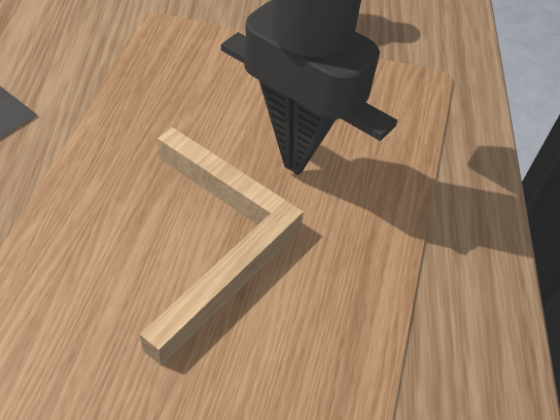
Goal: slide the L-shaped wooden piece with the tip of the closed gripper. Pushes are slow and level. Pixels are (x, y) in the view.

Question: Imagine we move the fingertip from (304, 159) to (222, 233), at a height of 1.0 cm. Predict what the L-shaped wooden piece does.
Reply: It slides along with almost no turn.
